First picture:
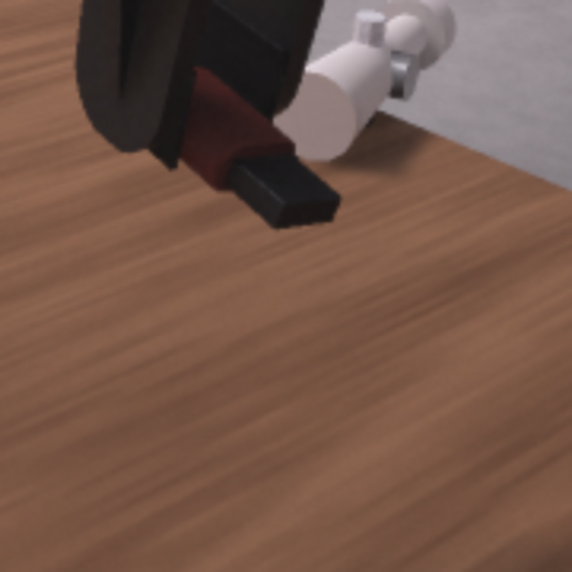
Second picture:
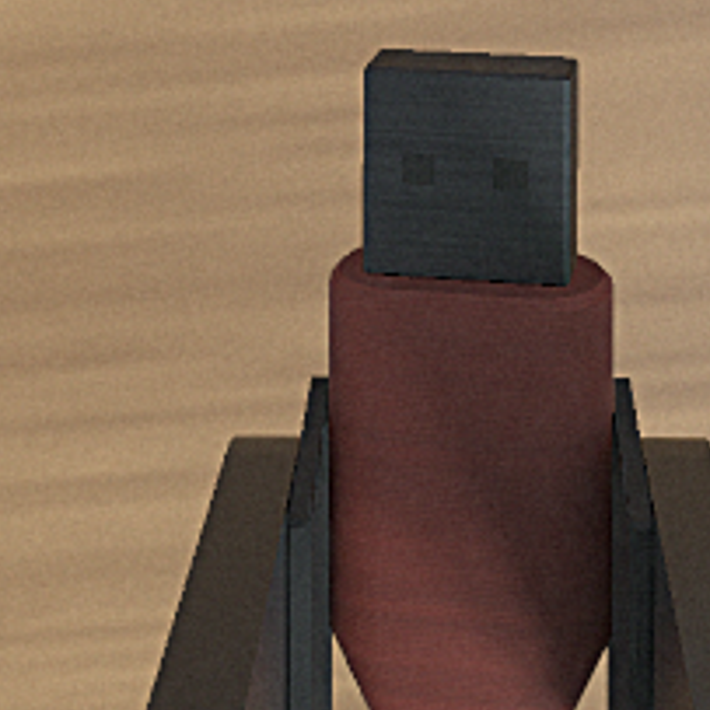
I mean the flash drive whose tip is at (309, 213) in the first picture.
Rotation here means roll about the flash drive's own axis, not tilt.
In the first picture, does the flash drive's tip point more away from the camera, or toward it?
toward
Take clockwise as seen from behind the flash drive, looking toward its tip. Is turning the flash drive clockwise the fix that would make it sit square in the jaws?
yes
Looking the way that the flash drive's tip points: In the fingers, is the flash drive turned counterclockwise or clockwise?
counterclockwise
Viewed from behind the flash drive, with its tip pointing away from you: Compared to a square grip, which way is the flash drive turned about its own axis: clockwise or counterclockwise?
counterclockwise
